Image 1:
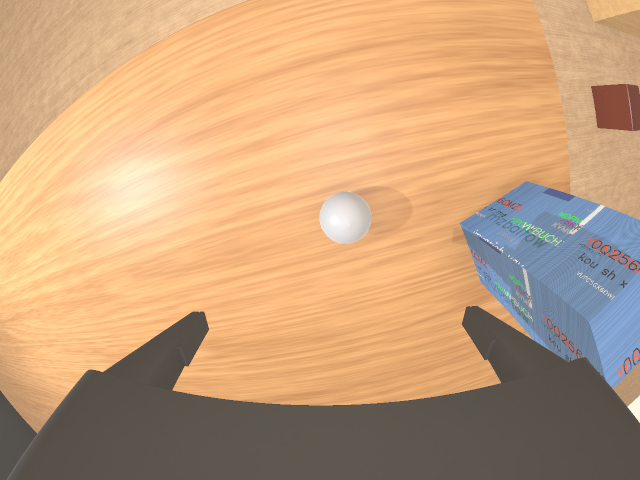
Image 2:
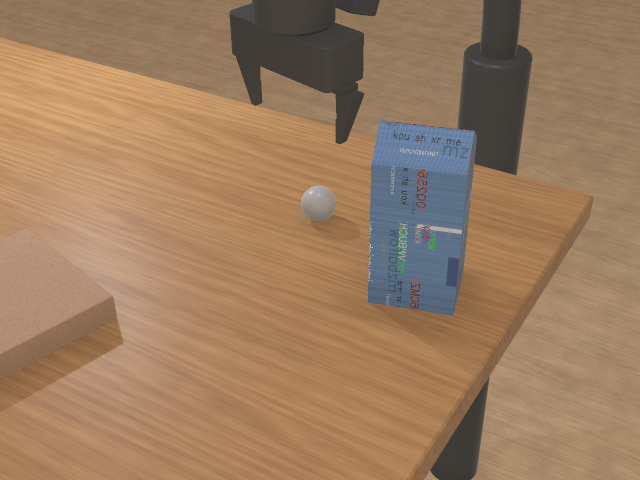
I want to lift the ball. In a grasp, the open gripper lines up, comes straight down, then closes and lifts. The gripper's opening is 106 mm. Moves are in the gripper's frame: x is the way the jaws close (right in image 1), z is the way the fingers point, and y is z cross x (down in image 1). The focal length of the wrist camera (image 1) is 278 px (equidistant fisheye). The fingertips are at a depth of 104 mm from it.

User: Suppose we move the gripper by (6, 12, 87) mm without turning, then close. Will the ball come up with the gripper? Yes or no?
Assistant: No

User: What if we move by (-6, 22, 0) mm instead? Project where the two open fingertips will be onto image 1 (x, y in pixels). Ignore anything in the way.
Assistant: (206, 357) and (439, 356)

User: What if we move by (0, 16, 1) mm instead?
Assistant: (216, 347) and (454, 343)

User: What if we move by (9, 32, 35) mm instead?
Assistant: (255, 331) and (440, 326)

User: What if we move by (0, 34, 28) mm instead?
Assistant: (238, 341) and (430, 337)

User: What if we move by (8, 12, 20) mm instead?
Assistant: (240, 317) and (456, 311)

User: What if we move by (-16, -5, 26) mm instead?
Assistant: (195, 278) and (412, 277)

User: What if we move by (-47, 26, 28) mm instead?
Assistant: (163, 323) and (346, 332)

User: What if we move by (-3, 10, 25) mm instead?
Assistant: (223, 308) and (434, 305)
